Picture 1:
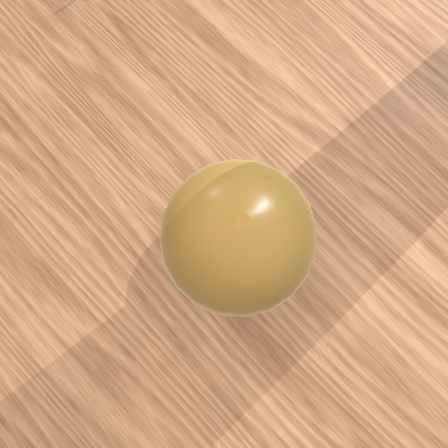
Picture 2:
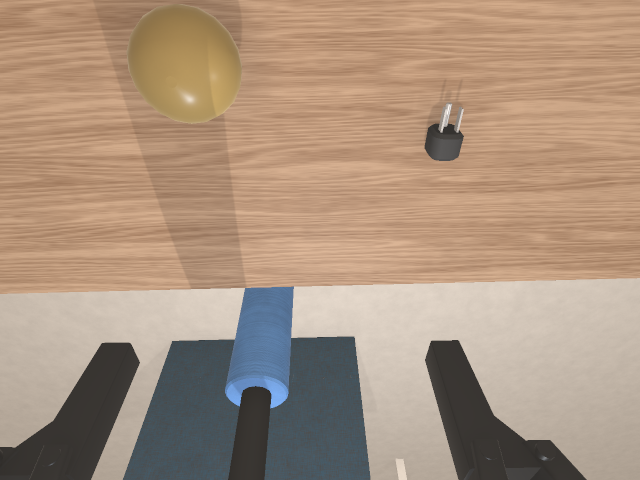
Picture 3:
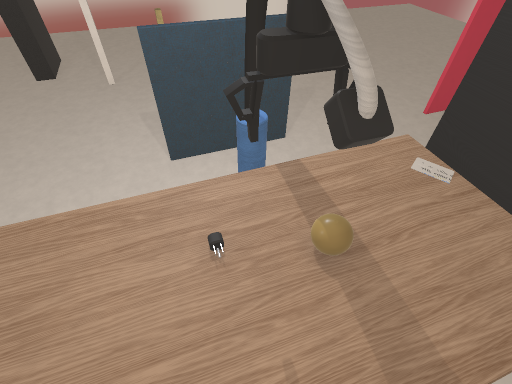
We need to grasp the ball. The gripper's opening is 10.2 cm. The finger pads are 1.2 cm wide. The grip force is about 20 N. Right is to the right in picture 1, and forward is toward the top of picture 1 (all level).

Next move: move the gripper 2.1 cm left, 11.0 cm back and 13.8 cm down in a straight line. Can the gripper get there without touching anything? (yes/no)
yes
